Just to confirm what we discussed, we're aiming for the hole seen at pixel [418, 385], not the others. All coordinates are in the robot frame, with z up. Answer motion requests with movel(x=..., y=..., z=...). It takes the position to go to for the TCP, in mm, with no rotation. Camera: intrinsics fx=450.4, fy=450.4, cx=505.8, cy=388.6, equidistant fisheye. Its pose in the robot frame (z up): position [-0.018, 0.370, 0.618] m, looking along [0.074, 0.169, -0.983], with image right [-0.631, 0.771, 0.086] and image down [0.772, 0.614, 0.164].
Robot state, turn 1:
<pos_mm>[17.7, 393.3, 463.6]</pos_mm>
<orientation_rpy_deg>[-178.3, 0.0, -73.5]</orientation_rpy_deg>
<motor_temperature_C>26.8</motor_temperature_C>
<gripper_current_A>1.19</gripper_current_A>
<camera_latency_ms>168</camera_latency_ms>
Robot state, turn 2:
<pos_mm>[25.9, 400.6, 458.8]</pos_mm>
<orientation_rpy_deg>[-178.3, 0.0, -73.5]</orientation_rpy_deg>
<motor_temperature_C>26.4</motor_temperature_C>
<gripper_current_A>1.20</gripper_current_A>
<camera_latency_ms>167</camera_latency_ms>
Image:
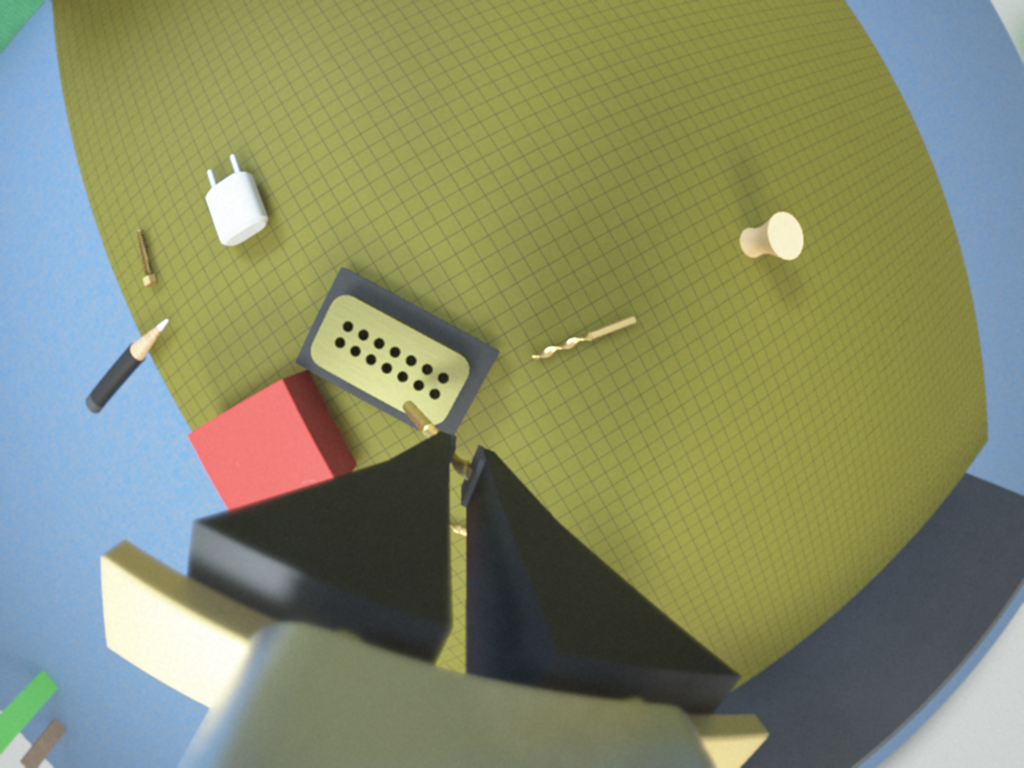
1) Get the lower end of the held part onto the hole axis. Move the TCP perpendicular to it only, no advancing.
movel(x=20.6, y=399.0, z=458.8)
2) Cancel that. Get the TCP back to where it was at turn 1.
movel(x=17.7, y=393.3, z=463.6)
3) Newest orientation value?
[-178.3, 0.0, -73.5]
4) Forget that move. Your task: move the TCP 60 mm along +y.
movel(x=25.9, y=460.6, z=458.8)
